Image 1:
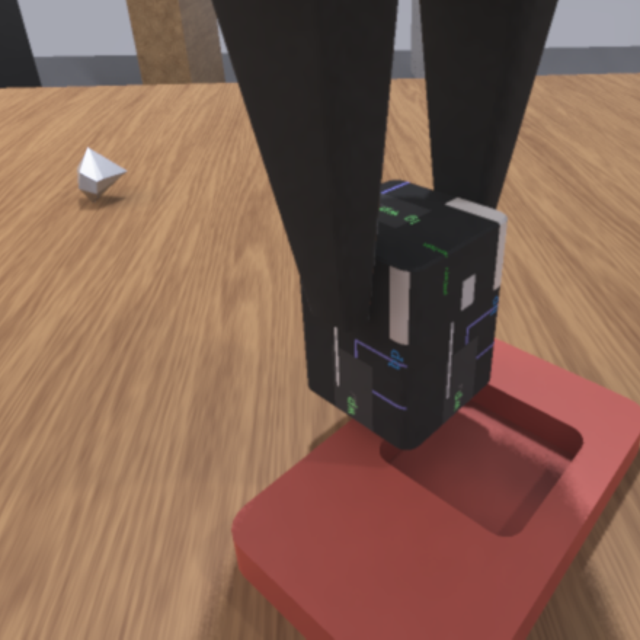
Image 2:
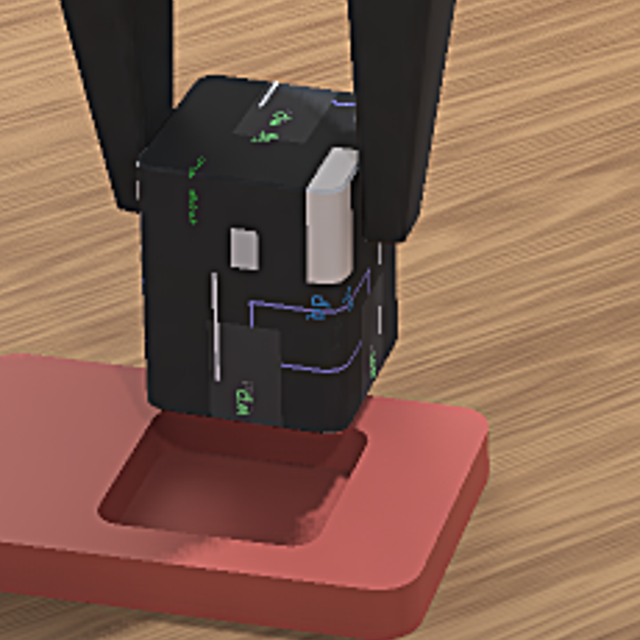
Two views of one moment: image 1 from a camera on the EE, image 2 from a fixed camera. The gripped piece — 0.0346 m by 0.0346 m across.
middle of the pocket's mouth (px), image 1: [482, 443]
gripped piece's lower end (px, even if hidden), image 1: [400, 382]
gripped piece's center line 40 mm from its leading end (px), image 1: [402, 239]
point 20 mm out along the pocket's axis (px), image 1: [488, 376]
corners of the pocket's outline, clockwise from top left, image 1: [370, 451], [462, 370], [590, 435], [511, 546]
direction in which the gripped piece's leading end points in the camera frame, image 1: [-0.02, 0.89, 0.46]
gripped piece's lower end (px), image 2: [274, 371]
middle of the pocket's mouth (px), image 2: [235, 474]
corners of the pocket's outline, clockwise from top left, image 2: [162, 403], [374, 429], [312, 549], [89, 521]
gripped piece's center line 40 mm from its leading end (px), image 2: [269, 160]
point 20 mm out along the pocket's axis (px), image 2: [230, 369]
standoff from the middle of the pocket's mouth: 5.2 mm
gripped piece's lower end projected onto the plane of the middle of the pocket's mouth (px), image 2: [275, 397]
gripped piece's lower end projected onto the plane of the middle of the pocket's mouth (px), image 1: [400, 397]
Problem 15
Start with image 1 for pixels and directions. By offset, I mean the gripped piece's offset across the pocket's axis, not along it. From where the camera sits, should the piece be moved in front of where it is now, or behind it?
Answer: in front
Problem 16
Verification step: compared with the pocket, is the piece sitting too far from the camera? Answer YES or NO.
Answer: YES
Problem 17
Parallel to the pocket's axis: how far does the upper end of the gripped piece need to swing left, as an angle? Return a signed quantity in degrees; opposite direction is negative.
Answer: 1
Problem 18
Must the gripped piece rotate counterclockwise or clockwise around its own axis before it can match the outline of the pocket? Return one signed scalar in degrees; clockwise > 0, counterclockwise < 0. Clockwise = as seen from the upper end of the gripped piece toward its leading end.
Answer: -1
